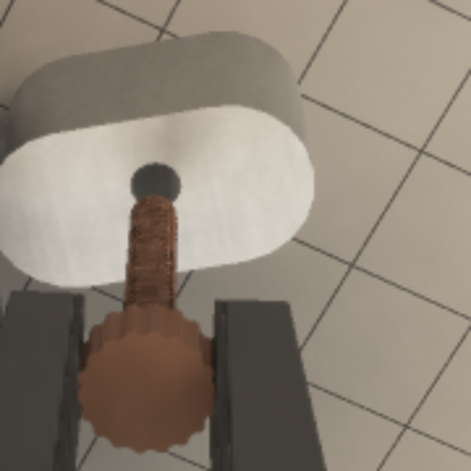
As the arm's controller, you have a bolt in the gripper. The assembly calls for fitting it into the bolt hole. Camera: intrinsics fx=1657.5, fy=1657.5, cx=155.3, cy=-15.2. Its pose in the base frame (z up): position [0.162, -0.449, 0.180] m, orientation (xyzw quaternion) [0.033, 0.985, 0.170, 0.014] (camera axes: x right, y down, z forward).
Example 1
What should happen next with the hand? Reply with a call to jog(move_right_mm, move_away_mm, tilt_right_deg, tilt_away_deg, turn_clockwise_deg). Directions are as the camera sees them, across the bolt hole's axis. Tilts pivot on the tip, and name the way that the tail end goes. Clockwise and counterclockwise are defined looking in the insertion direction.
jog(0.1, 0.0, 0, 0, 0)

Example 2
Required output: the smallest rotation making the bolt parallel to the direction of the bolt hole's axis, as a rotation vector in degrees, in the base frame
[0, 0, 0]

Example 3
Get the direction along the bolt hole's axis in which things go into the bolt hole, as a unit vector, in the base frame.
[0.00, 0.00, -1.00]
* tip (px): x=153, y=215
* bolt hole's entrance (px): x=155, y=185
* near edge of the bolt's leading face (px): x=154, y=194
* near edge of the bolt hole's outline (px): x=156, y=162
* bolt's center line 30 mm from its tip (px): x=147, y=380
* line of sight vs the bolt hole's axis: 27°
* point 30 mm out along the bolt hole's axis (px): x=150, y=337
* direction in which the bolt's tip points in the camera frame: [0.02, -0.34, 0.94]
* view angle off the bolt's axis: 28°
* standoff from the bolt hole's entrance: 6.7 mm
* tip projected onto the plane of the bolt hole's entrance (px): x=154, y=186
